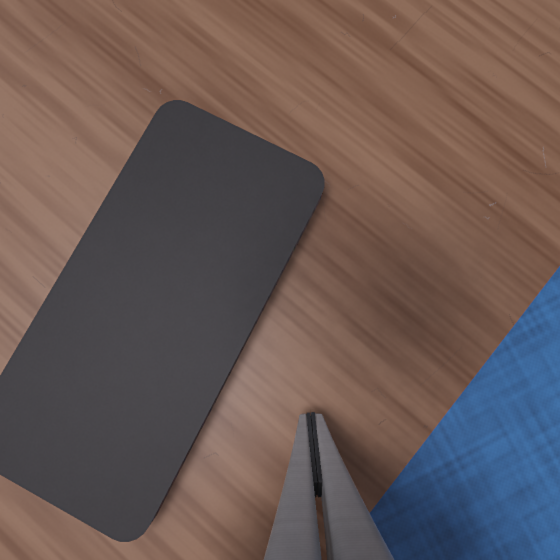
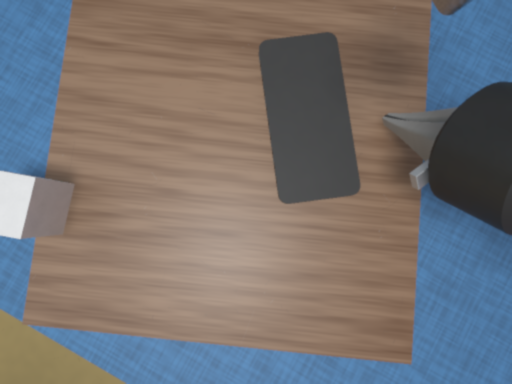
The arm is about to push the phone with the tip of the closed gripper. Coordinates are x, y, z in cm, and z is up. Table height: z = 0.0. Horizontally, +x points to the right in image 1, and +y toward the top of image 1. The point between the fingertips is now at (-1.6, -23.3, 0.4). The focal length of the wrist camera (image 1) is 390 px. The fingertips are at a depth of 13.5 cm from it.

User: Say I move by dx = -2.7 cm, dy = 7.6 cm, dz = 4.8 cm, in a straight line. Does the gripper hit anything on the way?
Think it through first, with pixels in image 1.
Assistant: Path of the gripper's tip: (310, 419) to (214, 147)
Height above the table: 0.4 cm to 5.2 cm
Nothing is in the way.
Answer: No.
